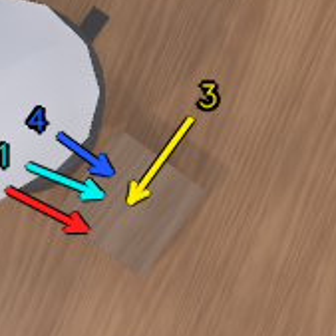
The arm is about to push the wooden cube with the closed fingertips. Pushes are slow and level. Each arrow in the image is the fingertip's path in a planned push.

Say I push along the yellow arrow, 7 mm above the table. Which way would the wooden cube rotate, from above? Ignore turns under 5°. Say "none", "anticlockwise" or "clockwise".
none
